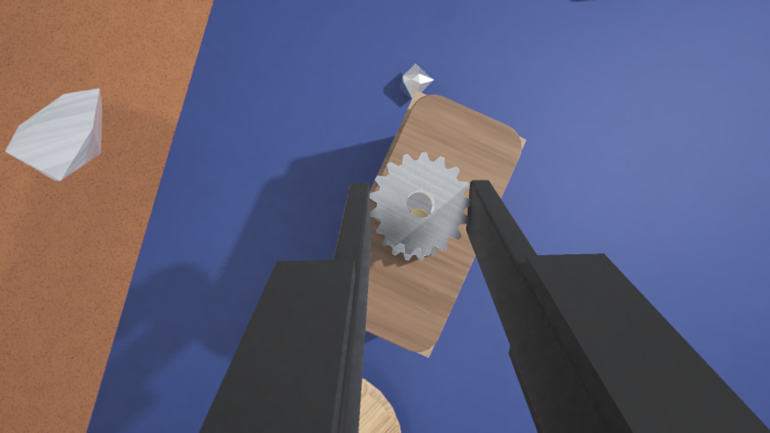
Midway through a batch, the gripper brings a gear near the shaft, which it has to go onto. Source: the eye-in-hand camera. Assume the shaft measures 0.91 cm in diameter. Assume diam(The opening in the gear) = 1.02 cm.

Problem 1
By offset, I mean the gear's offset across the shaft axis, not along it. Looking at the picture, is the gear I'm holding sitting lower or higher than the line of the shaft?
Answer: higher
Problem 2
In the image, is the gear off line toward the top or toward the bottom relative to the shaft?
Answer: Toward the top
